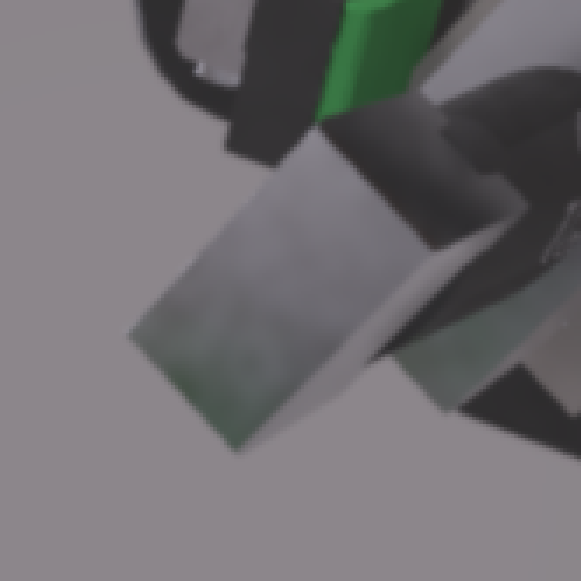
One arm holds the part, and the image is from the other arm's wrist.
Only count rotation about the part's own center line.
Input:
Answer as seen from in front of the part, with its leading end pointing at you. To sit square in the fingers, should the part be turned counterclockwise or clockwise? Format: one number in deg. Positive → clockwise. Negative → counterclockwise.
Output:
-26.8

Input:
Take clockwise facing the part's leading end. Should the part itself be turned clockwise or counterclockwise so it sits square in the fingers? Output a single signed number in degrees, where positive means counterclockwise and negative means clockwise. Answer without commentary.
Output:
26.8
